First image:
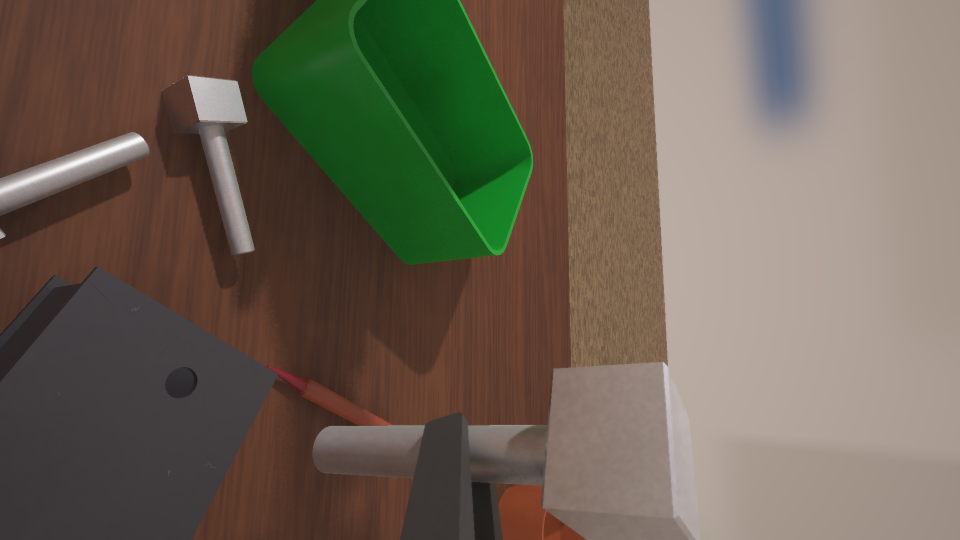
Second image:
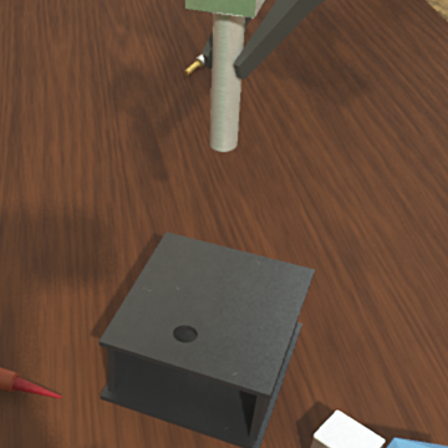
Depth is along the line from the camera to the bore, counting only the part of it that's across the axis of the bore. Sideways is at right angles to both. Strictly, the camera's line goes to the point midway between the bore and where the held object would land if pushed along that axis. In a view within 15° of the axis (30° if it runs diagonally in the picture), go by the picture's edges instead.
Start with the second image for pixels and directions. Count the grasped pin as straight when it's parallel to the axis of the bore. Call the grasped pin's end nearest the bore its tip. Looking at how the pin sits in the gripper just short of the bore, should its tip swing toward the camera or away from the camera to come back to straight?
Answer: Its tip should swing 6° toward the camera.
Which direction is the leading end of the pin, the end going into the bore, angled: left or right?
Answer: right
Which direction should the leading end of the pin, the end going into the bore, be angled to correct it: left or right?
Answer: left
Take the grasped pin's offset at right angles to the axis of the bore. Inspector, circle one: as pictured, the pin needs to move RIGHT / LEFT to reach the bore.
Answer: Left
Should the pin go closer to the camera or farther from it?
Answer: Closer
